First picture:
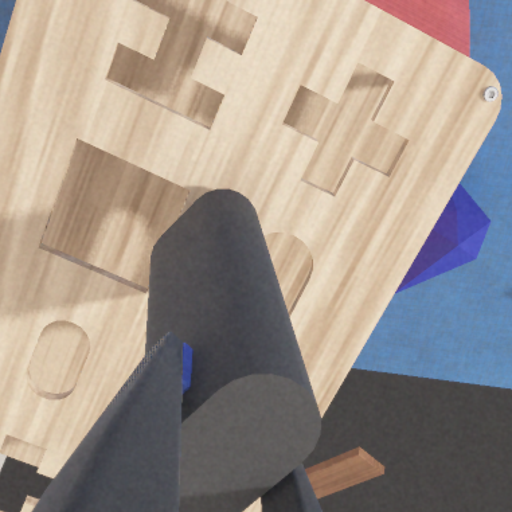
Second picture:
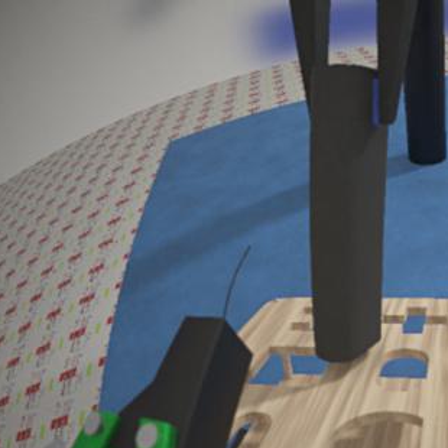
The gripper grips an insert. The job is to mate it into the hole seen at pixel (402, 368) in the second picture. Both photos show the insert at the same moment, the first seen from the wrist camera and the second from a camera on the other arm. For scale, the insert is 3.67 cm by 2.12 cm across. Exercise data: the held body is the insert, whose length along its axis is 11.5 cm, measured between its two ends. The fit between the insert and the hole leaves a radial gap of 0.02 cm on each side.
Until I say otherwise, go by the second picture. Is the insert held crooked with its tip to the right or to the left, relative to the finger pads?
Left

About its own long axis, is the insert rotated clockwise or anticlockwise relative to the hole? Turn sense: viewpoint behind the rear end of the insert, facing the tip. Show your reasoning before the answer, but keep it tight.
Across its tip, its midline runs from (329, 337) to (369, 349)
Matched to the hole, that would run from (326, 341) to (372, 345)
So it's rolled about 21° clockwise
Final answer: Clockwise

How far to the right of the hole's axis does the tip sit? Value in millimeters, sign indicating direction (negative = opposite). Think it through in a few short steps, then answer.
Tip at (349, 343), hole at (402, 368)
Gap along the axis ≈ 7.8 mm
Pushed straight in, it lands at (350, 358)
Its miss has a component of 51.3 px to the left
Scale that way ≈ 2.26 px/mm
Offset = 51.3 / 2.26 = 22.7 mm
Final answer: -22.7

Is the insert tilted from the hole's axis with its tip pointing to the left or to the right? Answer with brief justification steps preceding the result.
Tip at (349, 343)
50 mm back along its center line: (348, 232)
If it were straight, that would be at (339, 232)
The difference has a component of 8.6 px to the right
At about 2.48 px/mm, that's 8.6 / 2.48 = 3.5 mm
Its rear end leans asin(3.5 / 50) = 4° that way, so its tip points to the left
Final answer: Left

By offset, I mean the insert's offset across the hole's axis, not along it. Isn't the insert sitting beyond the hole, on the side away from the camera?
Yes

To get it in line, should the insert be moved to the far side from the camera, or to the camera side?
To the camera side, 12.1 mm.

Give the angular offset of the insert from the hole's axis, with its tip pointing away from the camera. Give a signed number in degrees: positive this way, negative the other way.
+1

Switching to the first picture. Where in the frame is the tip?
(204, 243)

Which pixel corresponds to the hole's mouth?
(267, 287)

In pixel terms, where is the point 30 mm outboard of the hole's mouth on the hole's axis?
(272, 324)

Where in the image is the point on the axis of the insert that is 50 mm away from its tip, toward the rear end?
(211, 309)

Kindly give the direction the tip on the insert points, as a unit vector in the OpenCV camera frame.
[-0.08, -0.51, 0.86]

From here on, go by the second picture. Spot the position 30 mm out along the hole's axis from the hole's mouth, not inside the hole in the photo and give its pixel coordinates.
(400, 303)

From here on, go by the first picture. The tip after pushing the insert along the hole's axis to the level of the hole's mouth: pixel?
(204, 235)

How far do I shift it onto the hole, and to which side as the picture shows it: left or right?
19.1 mm to the right

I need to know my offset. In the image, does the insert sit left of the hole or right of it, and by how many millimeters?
Left of it, 19.1 mm

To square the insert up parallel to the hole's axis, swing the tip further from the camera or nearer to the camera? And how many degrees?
Further, 2°

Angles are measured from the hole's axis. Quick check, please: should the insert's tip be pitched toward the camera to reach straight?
No
